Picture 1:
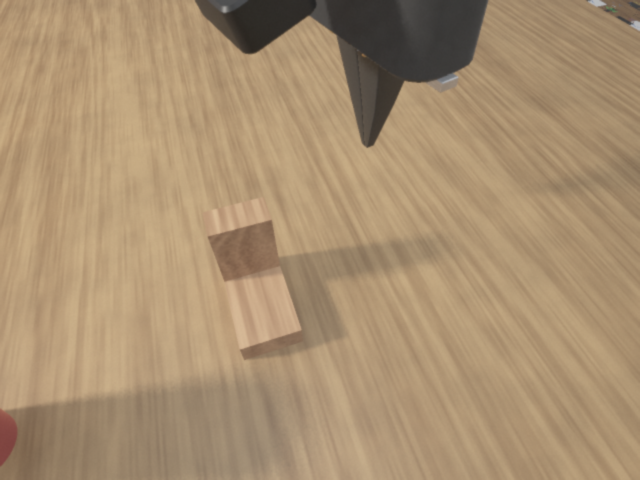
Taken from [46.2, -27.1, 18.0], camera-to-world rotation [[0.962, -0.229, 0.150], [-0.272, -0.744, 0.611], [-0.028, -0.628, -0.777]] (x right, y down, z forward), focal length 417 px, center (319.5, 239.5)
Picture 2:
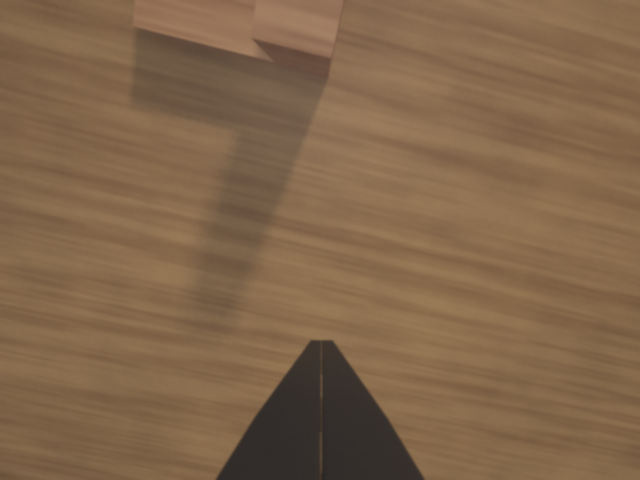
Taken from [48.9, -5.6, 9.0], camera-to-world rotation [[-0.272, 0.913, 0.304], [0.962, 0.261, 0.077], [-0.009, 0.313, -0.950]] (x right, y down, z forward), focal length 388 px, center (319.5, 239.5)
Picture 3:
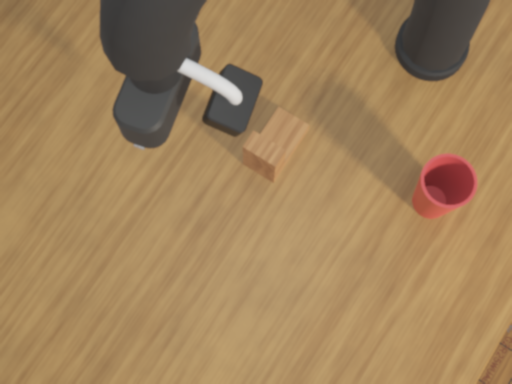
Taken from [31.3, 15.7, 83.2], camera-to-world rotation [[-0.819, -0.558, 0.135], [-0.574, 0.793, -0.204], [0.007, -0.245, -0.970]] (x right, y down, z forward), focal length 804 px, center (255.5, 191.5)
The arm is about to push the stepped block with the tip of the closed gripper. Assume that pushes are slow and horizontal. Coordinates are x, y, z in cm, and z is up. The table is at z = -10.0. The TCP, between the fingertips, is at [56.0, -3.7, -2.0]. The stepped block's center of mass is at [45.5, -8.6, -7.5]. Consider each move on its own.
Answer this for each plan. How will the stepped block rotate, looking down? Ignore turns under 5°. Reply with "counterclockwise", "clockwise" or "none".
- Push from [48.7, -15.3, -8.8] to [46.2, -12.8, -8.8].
clockwise
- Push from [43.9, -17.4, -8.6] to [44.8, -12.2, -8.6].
none
